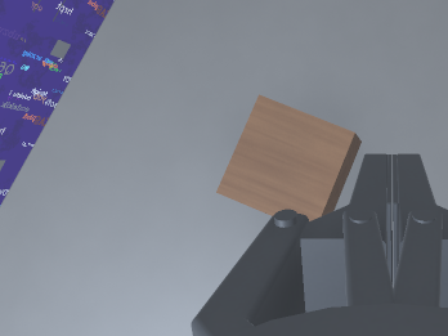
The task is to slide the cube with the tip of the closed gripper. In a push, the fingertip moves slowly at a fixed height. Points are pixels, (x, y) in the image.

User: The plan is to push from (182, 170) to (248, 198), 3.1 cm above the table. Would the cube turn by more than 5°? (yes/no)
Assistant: yes
